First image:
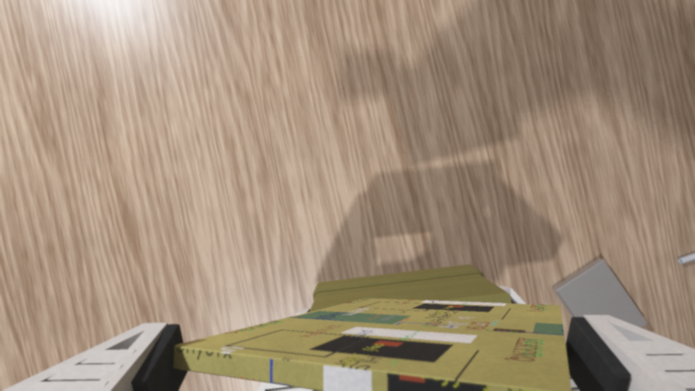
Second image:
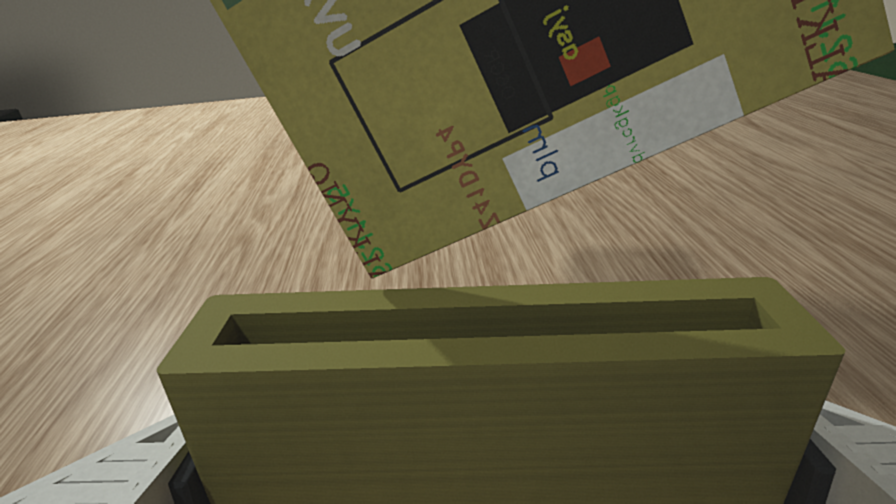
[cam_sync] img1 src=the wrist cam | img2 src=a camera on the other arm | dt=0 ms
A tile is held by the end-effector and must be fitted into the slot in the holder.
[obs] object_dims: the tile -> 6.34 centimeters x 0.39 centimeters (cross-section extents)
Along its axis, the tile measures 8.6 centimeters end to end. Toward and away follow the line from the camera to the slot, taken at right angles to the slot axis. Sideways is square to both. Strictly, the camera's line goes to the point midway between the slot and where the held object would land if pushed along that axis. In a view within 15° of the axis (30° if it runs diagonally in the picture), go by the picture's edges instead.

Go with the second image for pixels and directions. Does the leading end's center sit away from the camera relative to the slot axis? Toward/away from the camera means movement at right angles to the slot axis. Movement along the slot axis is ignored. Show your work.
The second image: leading end at [596, 176], slot at [490, 321]
The first image: leading end at [453, 307], slot at [410, 325]
Let g be the gap along the axis, d the offset away from the second image's camera, and s the offset to the right in the second image
s ≈ 11.8 mm
In the second image it looks 17.5 mm out along the axis: 0.8 g + 0.59 d - 0.07 s = 17.5
In the first image it looks -0.1 mm out along the axis: 0.33 g - 0.85 d + 0.41 s = -0.1
Solving: g = 14.5 mm, d = 11.4 mm
Answer: yes
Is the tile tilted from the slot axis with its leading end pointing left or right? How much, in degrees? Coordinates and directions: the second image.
right, 26 degrees
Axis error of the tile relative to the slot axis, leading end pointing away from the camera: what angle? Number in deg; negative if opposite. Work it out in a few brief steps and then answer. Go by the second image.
If it were straight, the tile would be seen about 69° from end-on
It's seen about 75° from end-on
Its back end leans 75 - 69 = 6° away from the camera, so its leading end points toward the camera
Answer: -6
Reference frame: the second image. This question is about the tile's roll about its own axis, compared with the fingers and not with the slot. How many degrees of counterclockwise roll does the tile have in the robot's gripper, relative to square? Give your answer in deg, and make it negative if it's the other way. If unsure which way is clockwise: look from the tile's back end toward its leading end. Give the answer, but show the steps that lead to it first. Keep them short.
Across its leading end, its midline runs from [375, 273] to [882, 51]
Square in the fingers, that would run from [374, 274] to [881, 51]
So it's rolled about 0°
Answer: 0
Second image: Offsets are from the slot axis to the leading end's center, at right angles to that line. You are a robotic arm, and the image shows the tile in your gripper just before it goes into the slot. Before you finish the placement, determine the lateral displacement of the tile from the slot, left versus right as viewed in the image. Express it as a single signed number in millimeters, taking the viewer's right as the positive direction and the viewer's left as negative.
+11.8 mm
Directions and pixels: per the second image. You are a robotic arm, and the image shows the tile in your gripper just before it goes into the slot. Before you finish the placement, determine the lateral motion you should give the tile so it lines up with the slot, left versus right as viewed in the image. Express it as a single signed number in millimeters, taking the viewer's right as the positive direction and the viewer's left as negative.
-11.8 mm
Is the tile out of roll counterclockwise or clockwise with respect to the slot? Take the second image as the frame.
clockwise
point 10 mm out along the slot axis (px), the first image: [414, 334]
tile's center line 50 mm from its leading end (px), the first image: [405, 334]
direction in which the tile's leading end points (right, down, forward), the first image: [0.44, 0.12, 0.89]
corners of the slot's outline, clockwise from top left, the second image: [230, 314], [754, 297], [781, 328], [211, 345]
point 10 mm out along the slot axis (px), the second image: [489, 248]
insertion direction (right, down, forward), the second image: [0.04, 0.87, 0.49]
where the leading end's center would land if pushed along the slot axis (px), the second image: [586, 277]
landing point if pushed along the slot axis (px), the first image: [444, 296]
